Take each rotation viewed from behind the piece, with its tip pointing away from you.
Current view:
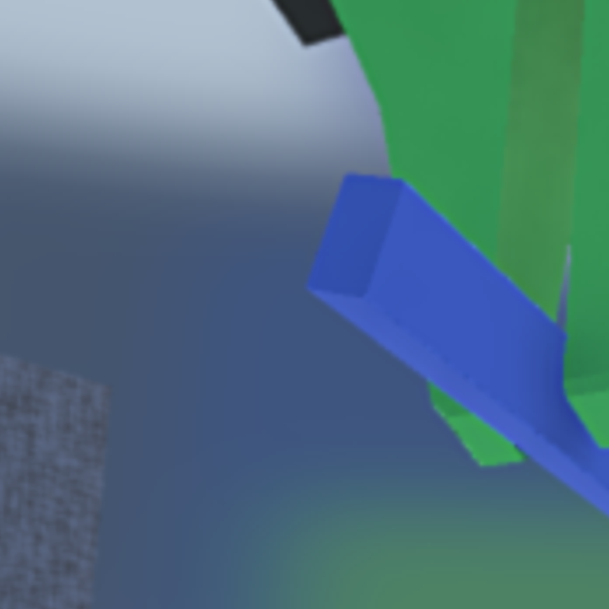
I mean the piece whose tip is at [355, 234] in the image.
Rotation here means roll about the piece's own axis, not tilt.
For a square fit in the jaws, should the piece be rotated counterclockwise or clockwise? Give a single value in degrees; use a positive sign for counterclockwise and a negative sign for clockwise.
-19
